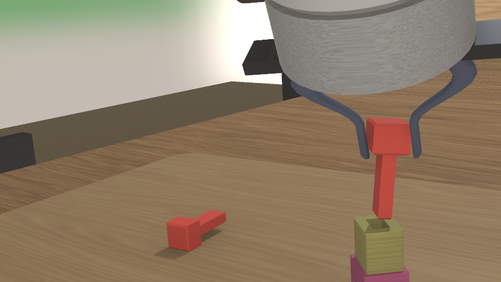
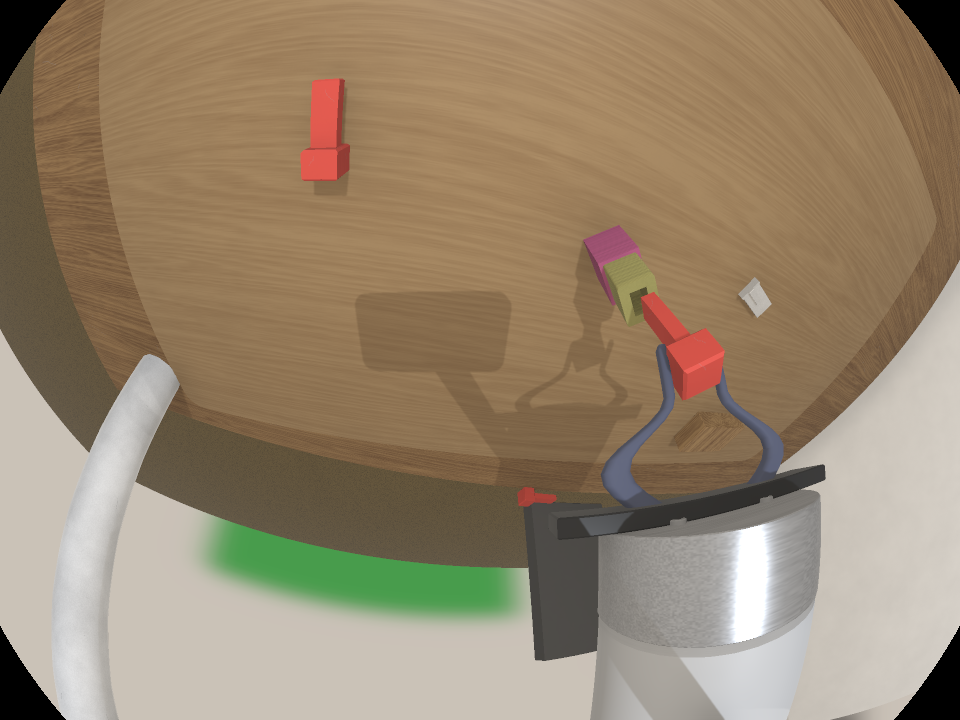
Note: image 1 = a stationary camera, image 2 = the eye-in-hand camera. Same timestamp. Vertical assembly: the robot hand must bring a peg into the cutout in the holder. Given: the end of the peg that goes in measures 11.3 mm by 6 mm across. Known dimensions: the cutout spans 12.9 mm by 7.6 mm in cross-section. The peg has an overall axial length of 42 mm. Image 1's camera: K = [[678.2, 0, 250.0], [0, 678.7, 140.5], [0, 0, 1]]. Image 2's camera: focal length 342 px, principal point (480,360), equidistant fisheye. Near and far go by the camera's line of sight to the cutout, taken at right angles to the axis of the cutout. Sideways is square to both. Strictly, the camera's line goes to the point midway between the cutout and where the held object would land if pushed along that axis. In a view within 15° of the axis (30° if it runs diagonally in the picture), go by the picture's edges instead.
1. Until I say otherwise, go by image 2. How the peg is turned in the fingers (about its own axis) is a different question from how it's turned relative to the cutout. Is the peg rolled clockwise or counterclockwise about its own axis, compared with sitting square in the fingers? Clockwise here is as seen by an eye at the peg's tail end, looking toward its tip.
Counterclockwise

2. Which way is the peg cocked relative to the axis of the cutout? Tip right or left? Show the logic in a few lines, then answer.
Tip at (648,304)
30 mm back along its center line: (686,353)
If it were straight, that would be at (679,357)
The difference has a component of 8.2 px right
At about 2.84 px/mm, that's 8.2 / 2.84 = 2.9 mm
Its tail end leans asin(2.9 / 30) = 6° that way, so its tip points left
So: Left

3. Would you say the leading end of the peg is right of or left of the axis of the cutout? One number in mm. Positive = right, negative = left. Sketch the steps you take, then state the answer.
Tip at (648,304), cutout at (640,302)
Gap along the axis ≈ 3.3 mm
Pushed straight in, it lands at (645,299)
Its miss has a component of 4.7 px right
Scale that way ≈ 2.39 px/mm
Offset = 4.7 / 2.39 = 2.0 mm
So: +2.0
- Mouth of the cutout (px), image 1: (377,223)
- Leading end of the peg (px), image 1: (381,215)
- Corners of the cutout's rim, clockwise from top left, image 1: (365,219), (382,217), (390,227), (373,229)
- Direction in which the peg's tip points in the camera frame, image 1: [-0.03, 0.98, 0.21]
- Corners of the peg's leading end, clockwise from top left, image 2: (641,297), (651,292), (654,311), (644,315)
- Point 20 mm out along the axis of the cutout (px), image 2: (660,334)
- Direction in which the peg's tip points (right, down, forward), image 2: [-0.11, -0.66, 0.74]
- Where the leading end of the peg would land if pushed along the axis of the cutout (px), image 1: (381,222)

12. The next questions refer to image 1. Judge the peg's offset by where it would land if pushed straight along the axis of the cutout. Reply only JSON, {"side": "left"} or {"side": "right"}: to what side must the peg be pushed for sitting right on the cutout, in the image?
{"side": "left"}

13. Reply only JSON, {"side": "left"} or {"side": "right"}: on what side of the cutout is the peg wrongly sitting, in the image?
{"side": "right"}

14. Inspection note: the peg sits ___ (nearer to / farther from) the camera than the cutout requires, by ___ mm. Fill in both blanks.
Farther from, 0.8 mm
